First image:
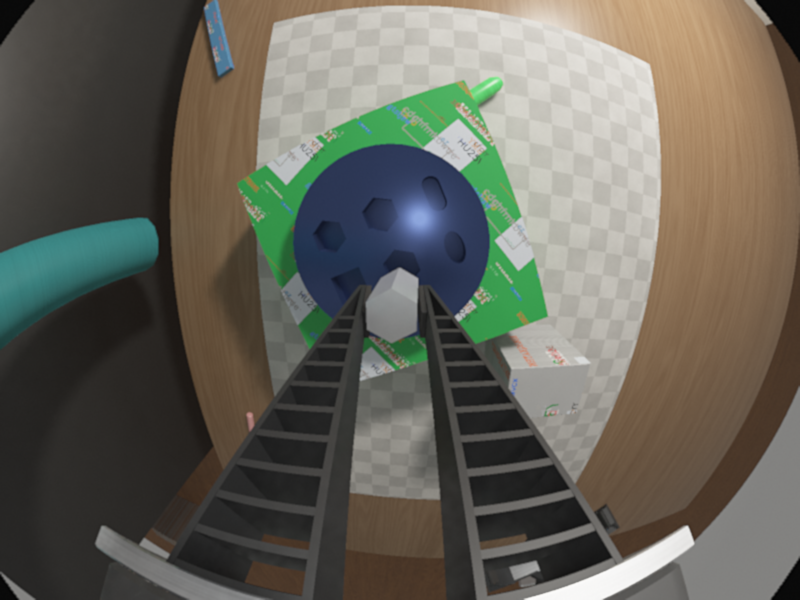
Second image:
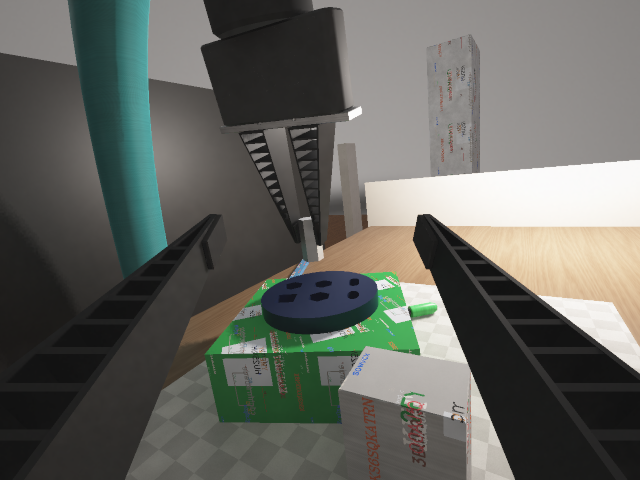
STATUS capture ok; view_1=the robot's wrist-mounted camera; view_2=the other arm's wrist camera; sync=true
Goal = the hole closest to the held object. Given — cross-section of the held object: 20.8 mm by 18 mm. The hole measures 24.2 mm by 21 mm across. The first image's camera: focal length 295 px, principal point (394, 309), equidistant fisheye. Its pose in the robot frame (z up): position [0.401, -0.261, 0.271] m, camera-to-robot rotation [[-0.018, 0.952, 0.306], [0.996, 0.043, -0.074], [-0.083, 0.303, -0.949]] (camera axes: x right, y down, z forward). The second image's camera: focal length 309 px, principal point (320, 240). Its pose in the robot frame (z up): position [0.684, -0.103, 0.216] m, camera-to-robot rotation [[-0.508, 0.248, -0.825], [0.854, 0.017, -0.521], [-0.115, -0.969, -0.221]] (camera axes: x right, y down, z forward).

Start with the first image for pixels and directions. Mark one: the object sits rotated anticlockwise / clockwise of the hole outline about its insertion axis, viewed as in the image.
clockwise
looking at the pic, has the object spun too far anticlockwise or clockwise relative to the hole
clockwise
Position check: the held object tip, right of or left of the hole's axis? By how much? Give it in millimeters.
right, 1.5 mm
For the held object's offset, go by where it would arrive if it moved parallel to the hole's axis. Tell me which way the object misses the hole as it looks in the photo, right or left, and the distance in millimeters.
Right, 1.5 millimeters
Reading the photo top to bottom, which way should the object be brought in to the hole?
Toward the top
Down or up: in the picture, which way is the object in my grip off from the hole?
down
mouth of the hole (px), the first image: (401, 267)
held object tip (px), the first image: (399, 288)
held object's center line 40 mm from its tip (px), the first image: (391, 314)
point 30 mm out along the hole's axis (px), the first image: (398, 276)
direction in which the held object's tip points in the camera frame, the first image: [0.08, -0.31, 0.95]
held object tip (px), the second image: (313, 259)
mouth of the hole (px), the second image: (318, 296)
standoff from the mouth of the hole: 42.3 mm
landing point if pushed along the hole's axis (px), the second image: (318, 298)
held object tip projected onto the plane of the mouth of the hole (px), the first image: (404, 272)
